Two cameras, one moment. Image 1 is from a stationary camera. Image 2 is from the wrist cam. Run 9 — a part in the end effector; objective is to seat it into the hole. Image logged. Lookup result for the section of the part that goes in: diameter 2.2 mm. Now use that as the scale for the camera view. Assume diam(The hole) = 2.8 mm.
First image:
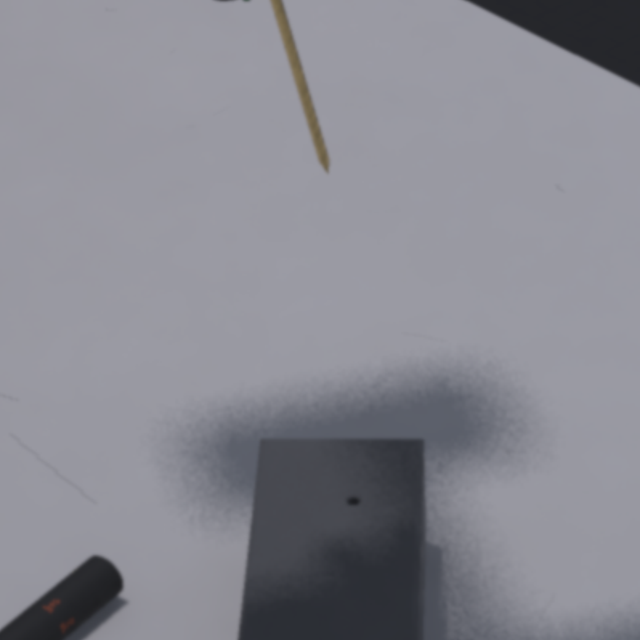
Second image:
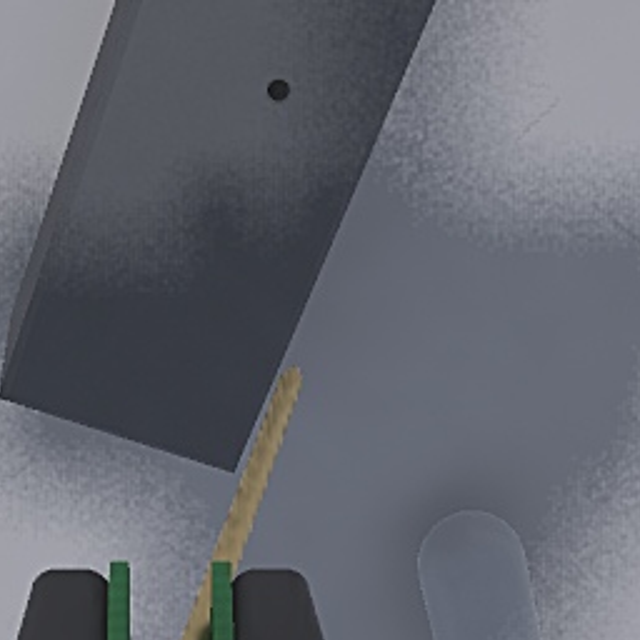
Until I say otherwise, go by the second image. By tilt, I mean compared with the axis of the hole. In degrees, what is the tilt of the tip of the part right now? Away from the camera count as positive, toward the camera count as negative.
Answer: +2°

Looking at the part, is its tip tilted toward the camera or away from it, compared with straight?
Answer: away

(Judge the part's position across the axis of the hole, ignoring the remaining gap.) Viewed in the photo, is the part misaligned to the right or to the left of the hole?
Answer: Left

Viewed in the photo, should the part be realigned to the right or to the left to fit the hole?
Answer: Right

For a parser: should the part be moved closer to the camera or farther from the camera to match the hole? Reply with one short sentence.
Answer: It should be moved farther from the camera.

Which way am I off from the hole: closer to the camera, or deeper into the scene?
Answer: Closer to the camera.

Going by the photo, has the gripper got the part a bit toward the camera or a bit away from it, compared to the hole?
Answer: A bit toward the camera, 1.2 mm.

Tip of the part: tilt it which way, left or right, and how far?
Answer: 12° to the left

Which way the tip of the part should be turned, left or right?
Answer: It should be turned to the left.

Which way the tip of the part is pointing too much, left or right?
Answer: It points too much to the right.
